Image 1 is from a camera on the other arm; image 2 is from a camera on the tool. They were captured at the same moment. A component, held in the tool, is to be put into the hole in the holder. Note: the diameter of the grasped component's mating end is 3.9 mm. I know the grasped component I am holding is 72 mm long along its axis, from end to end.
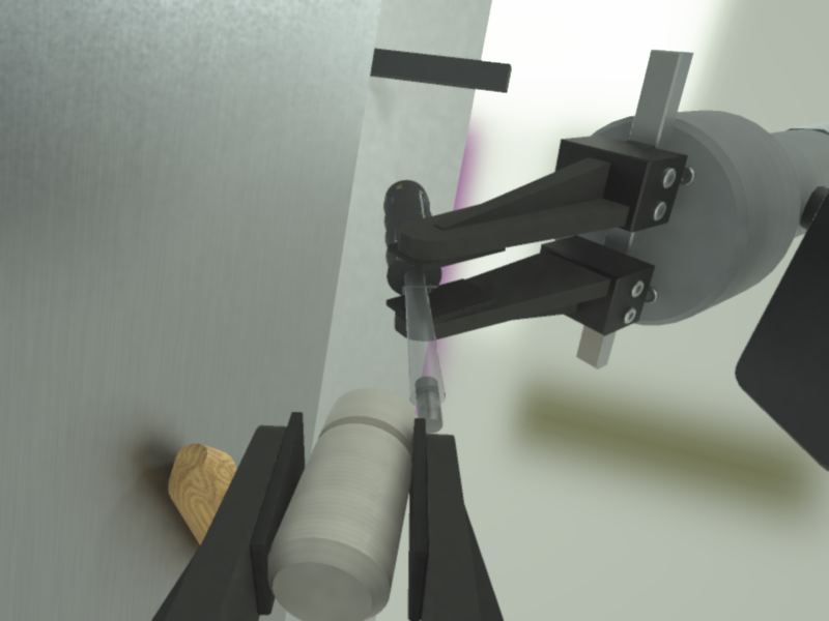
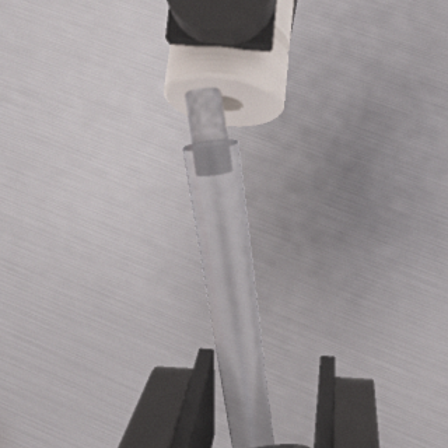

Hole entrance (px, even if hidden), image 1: (374,424)
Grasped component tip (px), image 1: (431,426)
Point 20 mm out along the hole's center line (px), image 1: (395,355)
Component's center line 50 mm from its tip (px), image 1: (411,247)
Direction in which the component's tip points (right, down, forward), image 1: [0.07, 0.66, -0.75]
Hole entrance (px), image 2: (224,103)
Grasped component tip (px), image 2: (202,92)
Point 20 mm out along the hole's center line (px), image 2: (204,267)
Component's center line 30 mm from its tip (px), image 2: (242,372)
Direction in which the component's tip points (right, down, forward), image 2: [-0.16, -0.98, 0.08]
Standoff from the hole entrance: 2.7 mm
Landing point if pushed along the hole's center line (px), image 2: (205,69)
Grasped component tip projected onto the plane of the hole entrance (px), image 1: (429,437)
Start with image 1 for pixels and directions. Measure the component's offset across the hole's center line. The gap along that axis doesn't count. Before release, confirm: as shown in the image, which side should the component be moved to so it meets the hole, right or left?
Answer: Left
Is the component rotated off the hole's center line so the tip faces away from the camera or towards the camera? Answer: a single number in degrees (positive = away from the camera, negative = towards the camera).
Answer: 11
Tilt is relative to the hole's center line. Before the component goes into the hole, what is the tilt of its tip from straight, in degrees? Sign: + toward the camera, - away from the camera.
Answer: -11°
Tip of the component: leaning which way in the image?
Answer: Right
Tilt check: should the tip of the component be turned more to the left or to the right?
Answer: left
